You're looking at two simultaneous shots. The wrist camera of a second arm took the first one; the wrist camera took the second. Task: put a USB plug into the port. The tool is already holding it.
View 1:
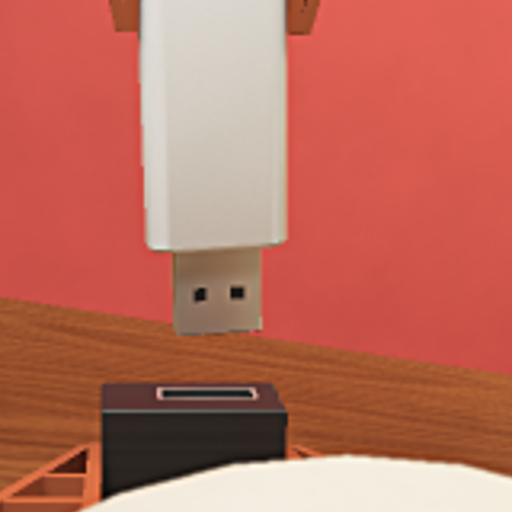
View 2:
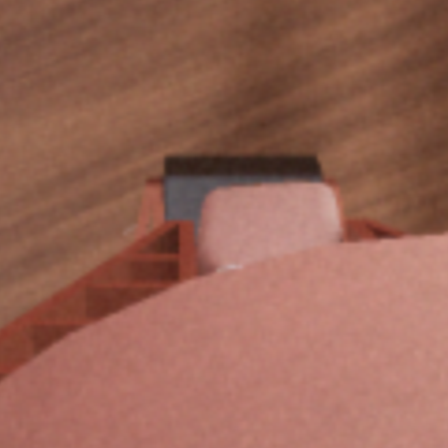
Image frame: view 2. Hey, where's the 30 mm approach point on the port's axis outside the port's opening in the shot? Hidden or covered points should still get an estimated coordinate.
x=265, y=263
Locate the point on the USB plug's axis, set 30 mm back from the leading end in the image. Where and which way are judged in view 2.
x=269, y=248
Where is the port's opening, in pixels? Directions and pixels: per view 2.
x=257, y=213
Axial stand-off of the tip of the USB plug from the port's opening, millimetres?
8 mm
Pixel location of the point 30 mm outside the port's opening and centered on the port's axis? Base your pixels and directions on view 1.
x=213, y=173
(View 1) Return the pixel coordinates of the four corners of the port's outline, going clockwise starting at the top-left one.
x=160, y=388, x=249, y=388, x=253, y=398, x=162, y=398
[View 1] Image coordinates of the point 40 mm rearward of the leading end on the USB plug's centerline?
x=211, y=29
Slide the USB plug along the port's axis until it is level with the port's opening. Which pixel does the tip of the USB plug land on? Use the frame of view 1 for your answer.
x=215, y=385
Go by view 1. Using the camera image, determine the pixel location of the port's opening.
x=206, y=393
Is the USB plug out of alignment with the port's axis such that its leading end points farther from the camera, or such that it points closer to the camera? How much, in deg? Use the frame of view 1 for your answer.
0 deg
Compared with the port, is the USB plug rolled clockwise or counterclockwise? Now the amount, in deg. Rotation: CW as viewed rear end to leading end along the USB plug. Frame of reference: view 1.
counterclockwise, 4 deg
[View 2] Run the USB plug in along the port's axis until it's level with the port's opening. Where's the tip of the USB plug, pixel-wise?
x=267, y=186
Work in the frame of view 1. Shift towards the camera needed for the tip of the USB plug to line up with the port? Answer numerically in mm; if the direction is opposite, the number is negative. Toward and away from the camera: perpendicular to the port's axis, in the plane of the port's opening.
4
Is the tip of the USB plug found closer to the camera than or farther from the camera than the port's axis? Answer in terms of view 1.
farther
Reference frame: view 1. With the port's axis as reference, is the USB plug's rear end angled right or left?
left
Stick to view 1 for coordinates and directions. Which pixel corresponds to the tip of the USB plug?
x=217, y=330
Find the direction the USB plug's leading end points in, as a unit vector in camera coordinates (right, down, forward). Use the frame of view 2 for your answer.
[0.08, -0.31, 0.95]
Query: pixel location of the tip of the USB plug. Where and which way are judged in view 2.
x=270, y=197
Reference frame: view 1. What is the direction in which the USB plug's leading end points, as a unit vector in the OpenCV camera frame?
[0.05, 0.94, 0.35]
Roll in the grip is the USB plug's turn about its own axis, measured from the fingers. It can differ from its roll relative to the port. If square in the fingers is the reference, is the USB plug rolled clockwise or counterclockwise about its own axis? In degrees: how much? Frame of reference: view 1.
counterclockwise, 4 deg
